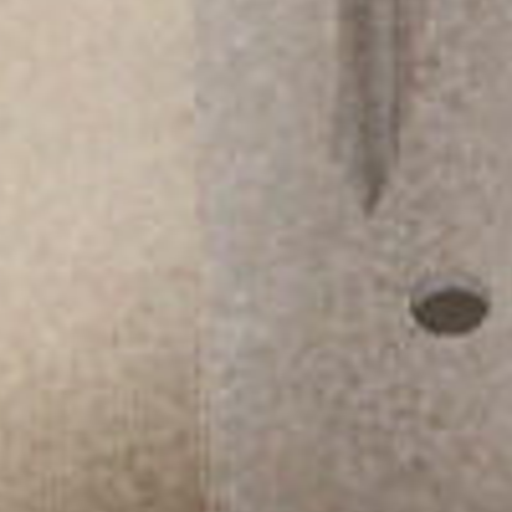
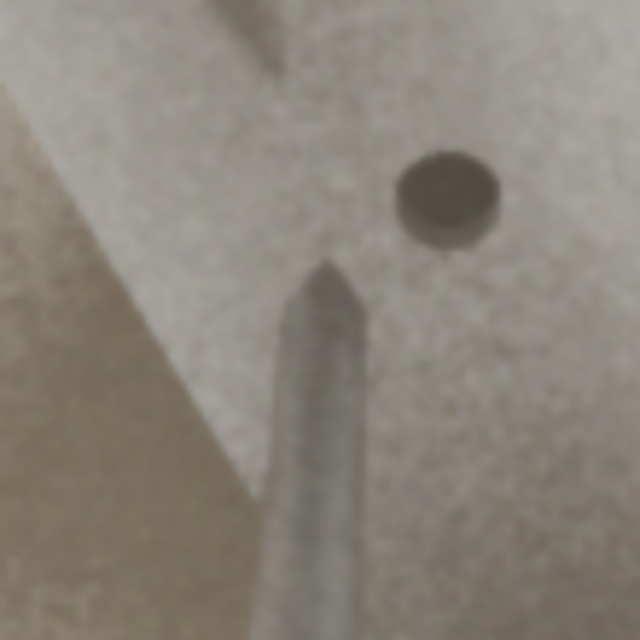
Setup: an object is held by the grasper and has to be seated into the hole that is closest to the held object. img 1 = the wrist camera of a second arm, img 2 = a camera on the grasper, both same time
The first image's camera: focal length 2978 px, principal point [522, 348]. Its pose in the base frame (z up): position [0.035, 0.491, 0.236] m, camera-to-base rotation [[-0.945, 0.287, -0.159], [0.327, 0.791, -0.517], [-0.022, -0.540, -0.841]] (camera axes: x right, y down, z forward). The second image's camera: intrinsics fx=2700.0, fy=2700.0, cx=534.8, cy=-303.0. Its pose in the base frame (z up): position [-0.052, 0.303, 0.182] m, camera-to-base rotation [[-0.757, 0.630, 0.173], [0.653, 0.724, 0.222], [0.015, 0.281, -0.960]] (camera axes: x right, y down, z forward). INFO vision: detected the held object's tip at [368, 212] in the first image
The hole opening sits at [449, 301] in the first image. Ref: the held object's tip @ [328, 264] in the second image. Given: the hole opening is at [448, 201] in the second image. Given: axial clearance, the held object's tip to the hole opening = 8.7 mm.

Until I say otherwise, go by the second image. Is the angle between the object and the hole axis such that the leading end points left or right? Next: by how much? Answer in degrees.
2° left

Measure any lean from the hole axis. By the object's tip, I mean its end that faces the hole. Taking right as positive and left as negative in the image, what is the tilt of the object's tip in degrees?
-2°

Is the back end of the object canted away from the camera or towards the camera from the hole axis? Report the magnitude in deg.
3° towards

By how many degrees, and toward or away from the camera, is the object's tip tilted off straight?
3 degrees, away from the camera.
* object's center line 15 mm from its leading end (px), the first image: [365, 93]
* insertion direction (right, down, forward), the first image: [0.02, 0.54, 0.84]
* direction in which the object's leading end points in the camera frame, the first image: [-0.03, 0.57, 0.82]
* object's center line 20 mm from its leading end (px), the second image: [317, 432]
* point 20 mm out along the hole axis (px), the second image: [442, 369]
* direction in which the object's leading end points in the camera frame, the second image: [-0.05, -0.23, 0.97]
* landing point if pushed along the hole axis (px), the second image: [336, 196]
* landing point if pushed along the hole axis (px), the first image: [375, 273]

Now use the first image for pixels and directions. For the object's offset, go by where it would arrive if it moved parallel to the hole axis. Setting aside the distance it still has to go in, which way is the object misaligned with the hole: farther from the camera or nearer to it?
Farther

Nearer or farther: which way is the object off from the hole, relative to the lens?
Farther

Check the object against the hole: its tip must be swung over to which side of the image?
Right

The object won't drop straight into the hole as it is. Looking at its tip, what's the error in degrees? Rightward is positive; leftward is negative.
-3°
